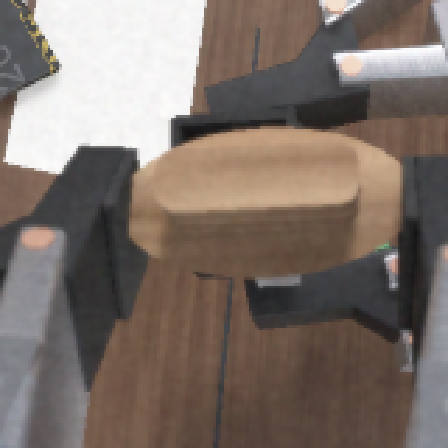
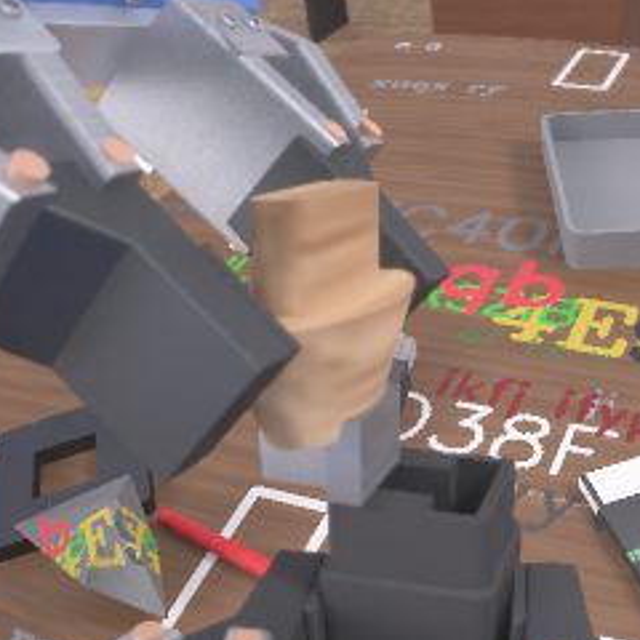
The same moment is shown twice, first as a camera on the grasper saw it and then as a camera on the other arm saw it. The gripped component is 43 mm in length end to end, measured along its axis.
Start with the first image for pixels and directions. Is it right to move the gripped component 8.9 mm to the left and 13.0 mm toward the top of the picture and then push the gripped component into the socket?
Yes. It's already straight, so go ahead.
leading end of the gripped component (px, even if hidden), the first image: (278, 237)
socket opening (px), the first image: (233, 173)
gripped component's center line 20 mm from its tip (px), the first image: (269, 213)
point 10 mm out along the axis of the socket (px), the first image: (227, 158)
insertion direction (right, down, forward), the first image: [0.01, 0.33, 0.95]
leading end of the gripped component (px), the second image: (326, 477)
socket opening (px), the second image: (425, 480)
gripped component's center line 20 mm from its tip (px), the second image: (321, 350)
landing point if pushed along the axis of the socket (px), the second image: (326, 491)
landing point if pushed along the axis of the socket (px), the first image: (279, 240)
